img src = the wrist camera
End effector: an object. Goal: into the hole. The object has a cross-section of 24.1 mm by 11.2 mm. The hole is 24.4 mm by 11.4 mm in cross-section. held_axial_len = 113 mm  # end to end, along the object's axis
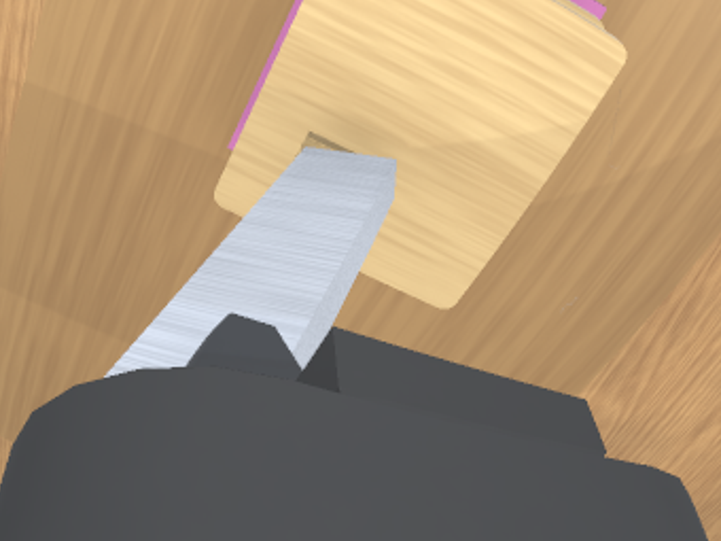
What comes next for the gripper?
Tilt the object's back end 11° right and 2° away from the camera, pivoting on its tip. Turn it 25° clockwise, as seen from its back end. Shift the object 2.2 mm left and 2.3 mm away from the camera. Then slide it straight in.
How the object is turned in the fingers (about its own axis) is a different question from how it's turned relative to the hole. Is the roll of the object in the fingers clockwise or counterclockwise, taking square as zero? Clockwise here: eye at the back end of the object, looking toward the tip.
counterclockwise
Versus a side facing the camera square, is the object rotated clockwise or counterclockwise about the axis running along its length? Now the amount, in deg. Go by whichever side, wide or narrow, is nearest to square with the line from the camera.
28° counterclockwise
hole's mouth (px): (341, 169)
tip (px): (349, 172)
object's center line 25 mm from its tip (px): (321, 214)
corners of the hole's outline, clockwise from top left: (309, 132), (392, 172), (372, 205), (291, 166)
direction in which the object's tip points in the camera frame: [0.37, -0.42, 0.83]
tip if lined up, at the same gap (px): (339, 179)
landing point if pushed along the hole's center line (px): (351, 163)
